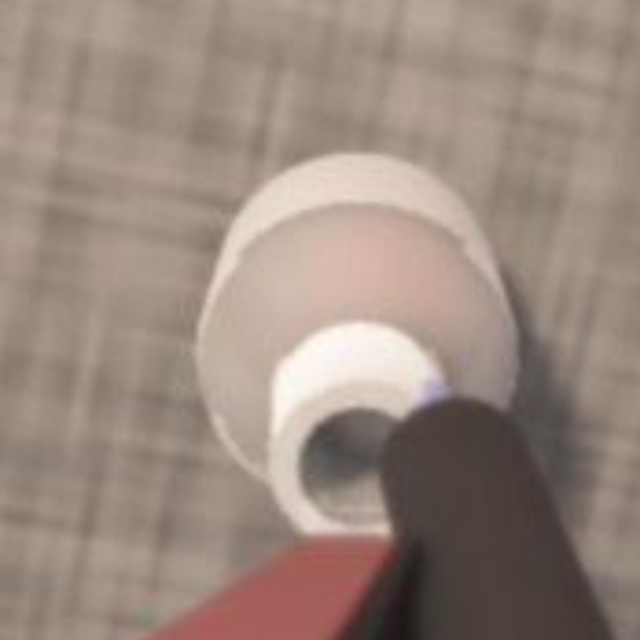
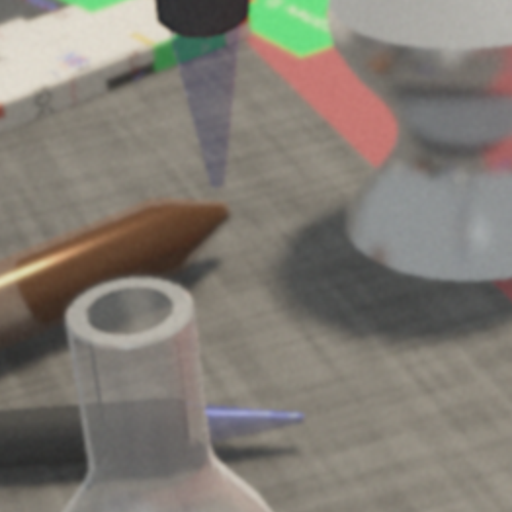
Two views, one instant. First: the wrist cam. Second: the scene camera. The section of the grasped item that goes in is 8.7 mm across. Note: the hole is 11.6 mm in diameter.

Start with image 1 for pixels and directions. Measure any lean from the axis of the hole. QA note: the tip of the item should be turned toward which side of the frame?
Right

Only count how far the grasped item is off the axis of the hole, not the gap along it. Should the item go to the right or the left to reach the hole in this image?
The left

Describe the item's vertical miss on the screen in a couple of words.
Too far up

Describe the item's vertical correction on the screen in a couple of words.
Move it down

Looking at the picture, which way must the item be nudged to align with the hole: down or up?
Down
